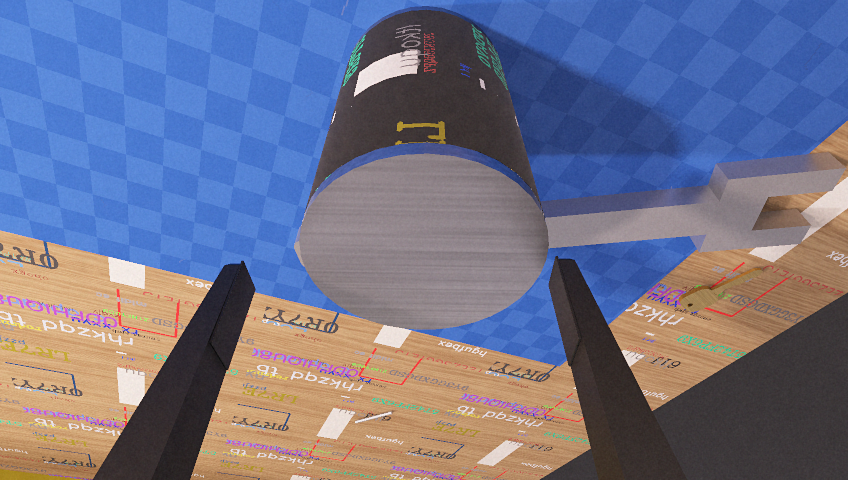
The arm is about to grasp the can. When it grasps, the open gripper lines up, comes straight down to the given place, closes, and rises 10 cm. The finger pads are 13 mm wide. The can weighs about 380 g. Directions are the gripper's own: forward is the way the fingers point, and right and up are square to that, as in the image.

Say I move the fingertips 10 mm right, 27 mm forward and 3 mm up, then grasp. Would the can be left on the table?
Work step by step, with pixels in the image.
Open fingertips: (297, 210) and (566, 205)
Their height above the table: 85 mm
Way in: clear.
The fingers overlap it by 25 mm from their tips.
Width at the pads: 73 mm
Once gripped, the pads press on it head-on.
Weight: about 380 g
Center of mass: (424, 155), 3 mm horizontally from the middle of where it's gripped
The pads can hold that.
Answer: No.
